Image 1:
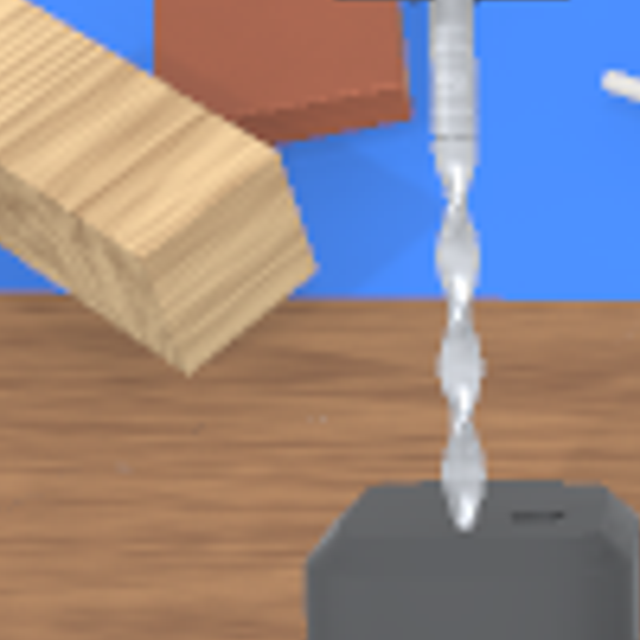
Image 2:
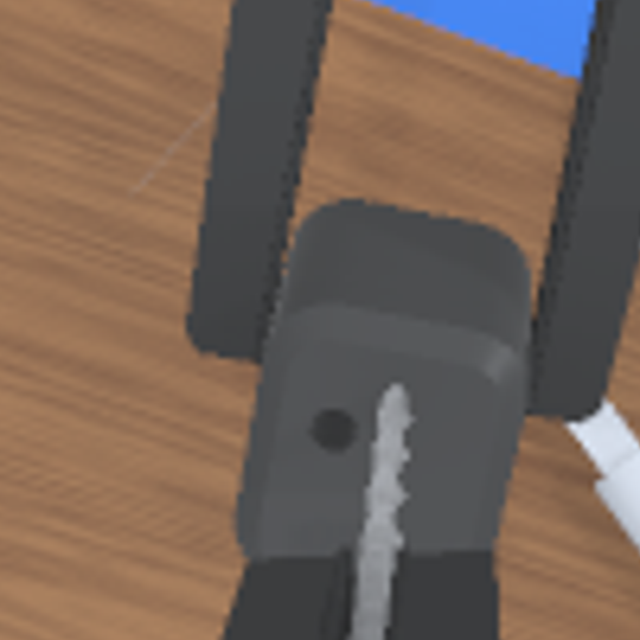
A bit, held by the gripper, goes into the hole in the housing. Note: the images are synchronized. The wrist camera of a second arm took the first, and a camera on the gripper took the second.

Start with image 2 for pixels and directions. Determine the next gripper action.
Move the bit 5.1 mm to the left and 4.0 mm away from the viewer. Then slide it straight in.
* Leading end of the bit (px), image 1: (464, 524)
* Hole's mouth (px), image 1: (536, 516)
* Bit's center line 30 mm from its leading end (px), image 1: (453, 102)
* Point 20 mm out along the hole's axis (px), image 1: (534, 243)
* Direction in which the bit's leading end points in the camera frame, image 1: [0.01, 0.98, 0.19]
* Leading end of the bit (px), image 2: (397, 400)
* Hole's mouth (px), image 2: (333, 431)
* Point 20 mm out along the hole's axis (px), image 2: (314, 539)
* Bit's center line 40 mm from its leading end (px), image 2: (374, 617)
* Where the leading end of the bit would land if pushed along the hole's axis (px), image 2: (397, 399)
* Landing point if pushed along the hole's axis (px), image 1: (464, 526)
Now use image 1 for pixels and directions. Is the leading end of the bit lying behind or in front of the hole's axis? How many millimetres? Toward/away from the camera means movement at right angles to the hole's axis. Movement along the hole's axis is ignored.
In front, 3.8 mm
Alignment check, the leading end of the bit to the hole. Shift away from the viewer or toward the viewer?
Away
